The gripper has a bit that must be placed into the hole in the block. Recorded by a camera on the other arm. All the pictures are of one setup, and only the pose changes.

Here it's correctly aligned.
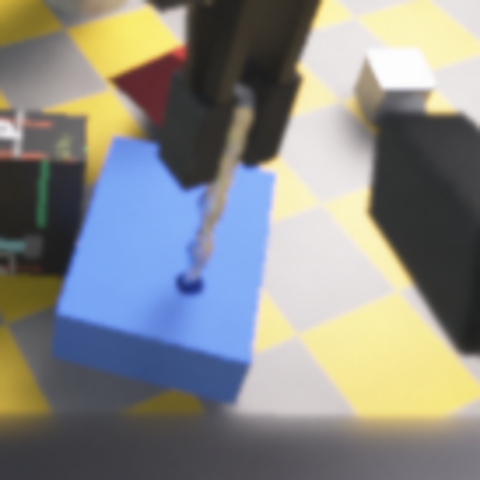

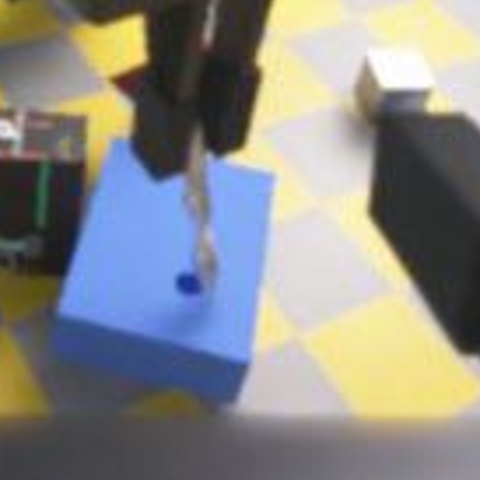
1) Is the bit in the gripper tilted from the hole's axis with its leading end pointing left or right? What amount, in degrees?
right, 19 degrees
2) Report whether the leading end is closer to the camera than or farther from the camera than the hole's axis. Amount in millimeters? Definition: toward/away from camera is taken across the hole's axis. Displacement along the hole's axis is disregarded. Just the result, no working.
closer, 5.7 mm
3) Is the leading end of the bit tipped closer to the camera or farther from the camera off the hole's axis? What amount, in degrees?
closer, 18 degrees
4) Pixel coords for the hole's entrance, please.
(189, 284)
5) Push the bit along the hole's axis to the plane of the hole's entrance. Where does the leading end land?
(206, 305)

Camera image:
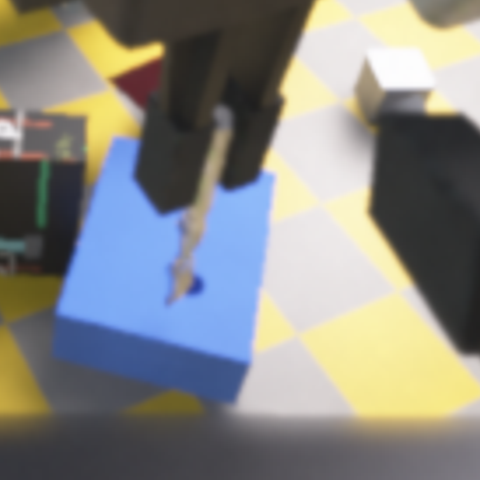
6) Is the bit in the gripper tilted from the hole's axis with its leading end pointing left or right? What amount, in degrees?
0 degrees
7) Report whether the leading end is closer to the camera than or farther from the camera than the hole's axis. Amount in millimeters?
closer, 12.6 mm
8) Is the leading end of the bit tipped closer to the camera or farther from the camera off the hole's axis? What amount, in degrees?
0 degrees
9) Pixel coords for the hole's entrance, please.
(189, 284)
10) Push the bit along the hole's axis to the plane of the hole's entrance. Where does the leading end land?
(168, 314)

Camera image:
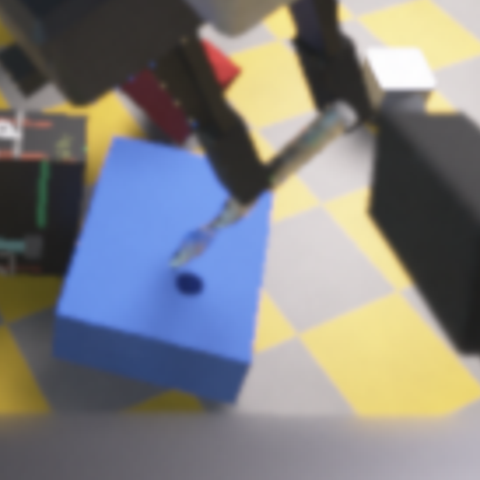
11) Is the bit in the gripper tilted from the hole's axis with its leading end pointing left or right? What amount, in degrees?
left, 27 degrees
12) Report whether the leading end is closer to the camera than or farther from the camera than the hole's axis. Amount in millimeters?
farther, 6.0 mm
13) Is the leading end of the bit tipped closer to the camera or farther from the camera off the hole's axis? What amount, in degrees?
closer, 11 degrees
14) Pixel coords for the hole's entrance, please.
(189, 284)
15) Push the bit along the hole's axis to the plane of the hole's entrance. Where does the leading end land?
(174, 263)
